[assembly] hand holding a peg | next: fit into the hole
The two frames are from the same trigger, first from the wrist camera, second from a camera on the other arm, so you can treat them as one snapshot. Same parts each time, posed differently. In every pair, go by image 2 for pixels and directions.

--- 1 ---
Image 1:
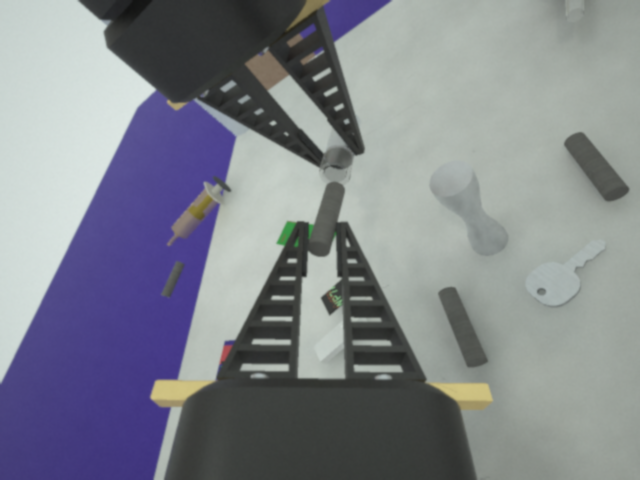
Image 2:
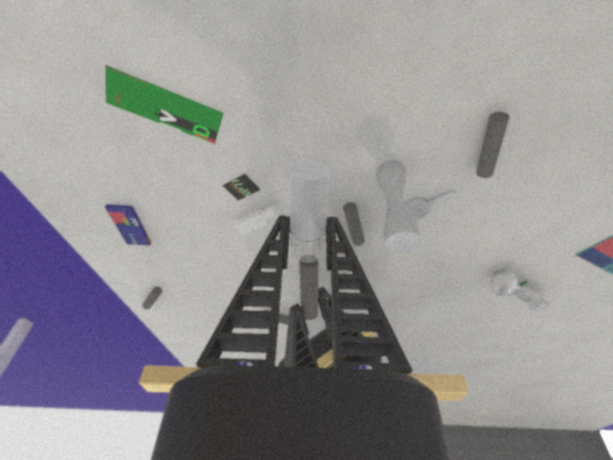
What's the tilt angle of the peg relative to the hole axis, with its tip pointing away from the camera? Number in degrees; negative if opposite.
4.2

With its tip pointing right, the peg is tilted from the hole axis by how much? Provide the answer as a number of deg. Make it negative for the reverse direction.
-1.9

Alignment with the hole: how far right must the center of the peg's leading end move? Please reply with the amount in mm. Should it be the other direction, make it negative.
-1.0

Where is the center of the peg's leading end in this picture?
[308, 261]

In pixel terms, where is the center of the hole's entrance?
[307, 250]

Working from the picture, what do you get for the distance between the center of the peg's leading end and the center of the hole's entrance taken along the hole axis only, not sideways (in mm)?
9.7

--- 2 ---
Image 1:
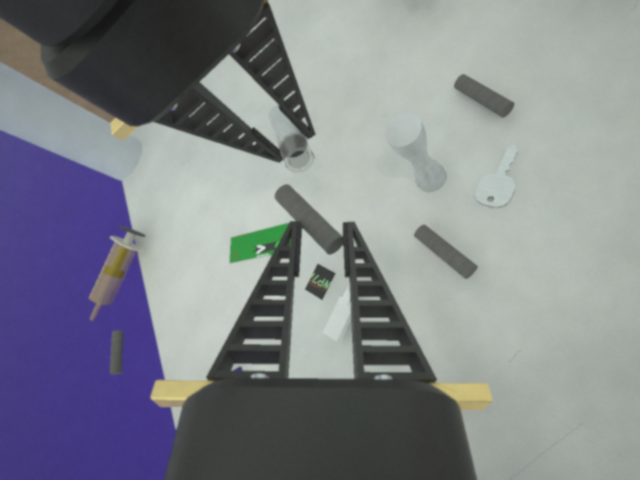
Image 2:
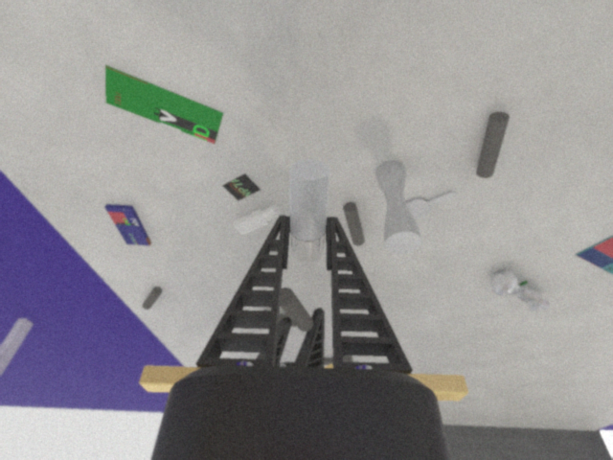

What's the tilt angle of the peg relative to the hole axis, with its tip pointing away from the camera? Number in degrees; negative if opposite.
-13.9

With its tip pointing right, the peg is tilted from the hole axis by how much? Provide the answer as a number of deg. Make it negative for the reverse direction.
-16.9

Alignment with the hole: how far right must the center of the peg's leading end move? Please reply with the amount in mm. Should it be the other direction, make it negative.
12.0

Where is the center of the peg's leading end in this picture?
[284, 296]

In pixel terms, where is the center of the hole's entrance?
[307, 250]

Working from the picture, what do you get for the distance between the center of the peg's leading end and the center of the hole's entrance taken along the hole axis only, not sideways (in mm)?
24.9

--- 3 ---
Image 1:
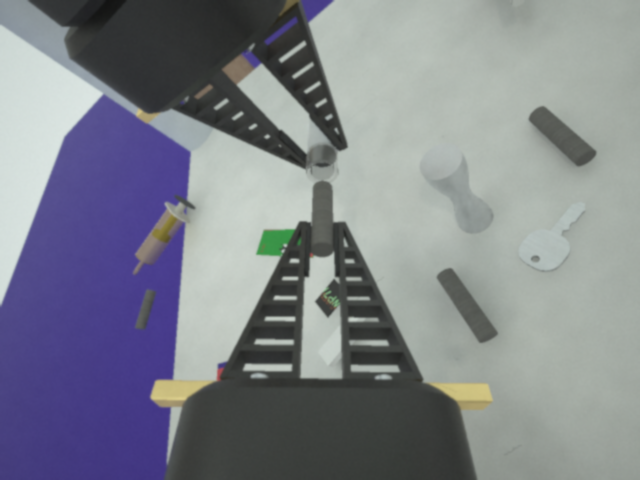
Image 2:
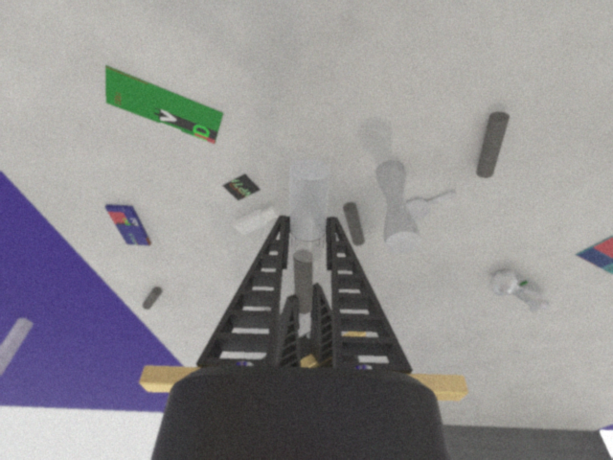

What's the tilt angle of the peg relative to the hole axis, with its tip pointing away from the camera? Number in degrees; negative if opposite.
2.6

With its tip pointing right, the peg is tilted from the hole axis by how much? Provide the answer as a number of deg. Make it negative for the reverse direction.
-1.5

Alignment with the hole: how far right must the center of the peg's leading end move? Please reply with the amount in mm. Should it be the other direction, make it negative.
2.3

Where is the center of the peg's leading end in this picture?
[302, 255]

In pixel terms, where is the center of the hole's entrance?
[307, 250]

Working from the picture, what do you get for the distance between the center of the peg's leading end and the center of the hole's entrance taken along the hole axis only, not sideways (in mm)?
7.4

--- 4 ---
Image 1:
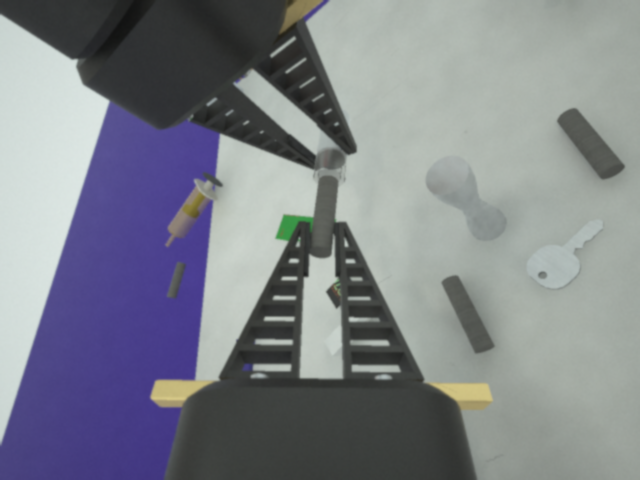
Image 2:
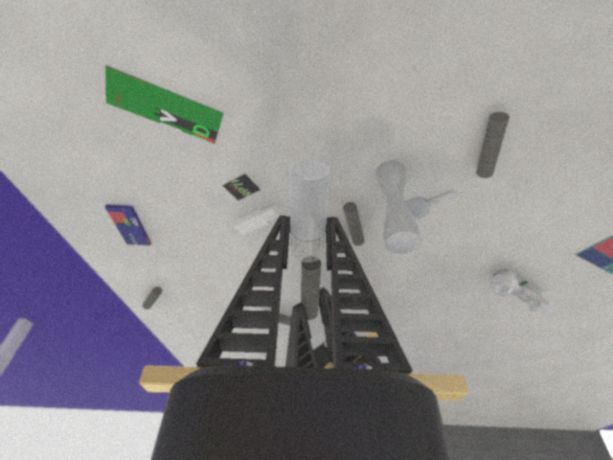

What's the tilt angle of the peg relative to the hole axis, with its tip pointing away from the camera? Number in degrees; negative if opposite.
0.0

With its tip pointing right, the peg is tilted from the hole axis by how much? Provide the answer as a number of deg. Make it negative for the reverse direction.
0.0

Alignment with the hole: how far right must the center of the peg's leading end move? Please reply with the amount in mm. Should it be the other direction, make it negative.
-2.3

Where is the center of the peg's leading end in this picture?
[311, 263]

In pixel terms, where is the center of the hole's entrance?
[307, 250]

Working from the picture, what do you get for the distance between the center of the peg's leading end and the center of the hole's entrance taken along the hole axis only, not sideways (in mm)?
6.2
